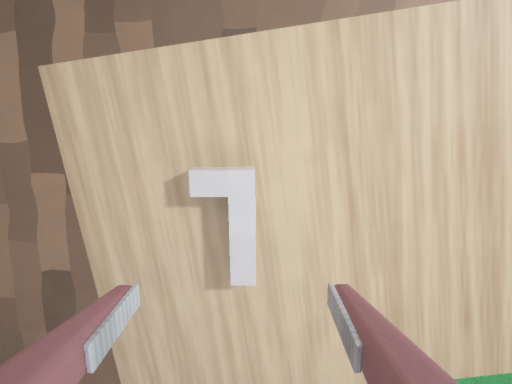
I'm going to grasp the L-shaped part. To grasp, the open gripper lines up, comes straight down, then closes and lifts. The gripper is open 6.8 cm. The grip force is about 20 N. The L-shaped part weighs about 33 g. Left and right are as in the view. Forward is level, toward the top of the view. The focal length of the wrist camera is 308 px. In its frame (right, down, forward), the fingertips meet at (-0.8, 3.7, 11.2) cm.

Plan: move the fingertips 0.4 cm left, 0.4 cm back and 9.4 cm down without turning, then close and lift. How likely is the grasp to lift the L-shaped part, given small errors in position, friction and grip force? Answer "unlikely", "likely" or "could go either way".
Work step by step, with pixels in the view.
Open fingertips: (188, 226) and (290, 225)
Their height above the table: 2.3 cm
Way in: clear.
Between the pads: nothing. They close 0.3 cm short of it.
Answer: unlikely

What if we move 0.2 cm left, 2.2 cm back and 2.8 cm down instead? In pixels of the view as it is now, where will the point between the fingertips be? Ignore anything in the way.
(234, 305)

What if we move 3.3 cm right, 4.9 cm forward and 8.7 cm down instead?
(297, 146)
